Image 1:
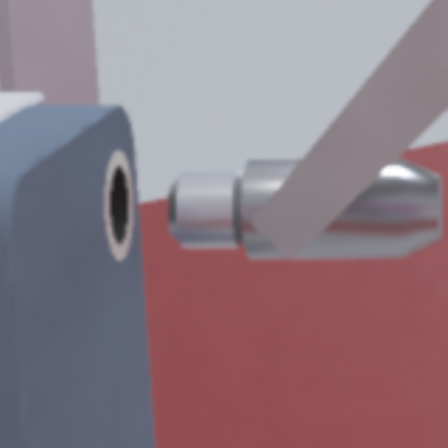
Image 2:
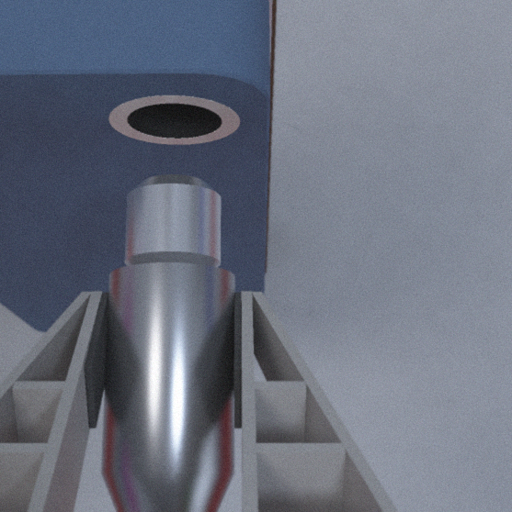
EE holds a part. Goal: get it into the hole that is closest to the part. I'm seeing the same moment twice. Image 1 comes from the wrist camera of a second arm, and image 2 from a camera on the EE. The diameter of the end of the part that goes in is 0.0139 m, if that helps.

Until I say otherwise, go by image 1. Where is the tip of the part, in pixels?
(173, 209)

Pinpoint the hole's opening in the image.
(119, 205)

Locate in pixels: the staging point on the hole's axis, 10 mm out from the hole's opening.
(174, 204)

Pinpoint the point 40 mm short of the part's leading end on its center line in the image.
(395, 208)

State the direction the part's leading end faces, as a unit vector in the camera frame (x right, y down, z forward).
[-1.00, 0.01, 0.05]

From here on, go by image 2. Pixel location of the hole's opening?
(174, 121)

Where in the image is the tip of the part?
(174, 184)

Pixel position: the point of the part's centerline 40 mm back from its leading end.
(168, 464)

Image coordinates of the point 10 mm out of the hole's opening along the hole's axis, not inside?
(173, 184)

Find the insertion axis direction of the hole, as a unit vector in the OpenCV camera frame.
[0.00, -0.95, 0.31]

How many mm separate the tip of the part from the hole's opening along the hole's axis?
9.8 mm

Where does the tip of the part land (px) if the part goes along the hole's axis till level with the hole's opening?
(175, 123)

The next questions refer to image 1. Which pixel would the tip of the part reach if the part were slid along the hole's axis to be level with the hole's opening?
(119, 210)

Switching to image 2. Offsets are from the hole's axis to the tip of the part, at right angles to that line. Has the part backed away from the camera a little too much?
Yes

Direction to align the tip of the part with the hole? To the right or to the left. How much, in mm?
Left, 0.2 mm

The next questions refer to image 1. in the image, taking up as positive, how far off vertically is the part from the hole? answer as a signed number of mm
-0.9 mm

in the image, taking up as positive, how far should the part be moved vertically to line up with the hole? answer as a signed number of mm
+0.9 mm
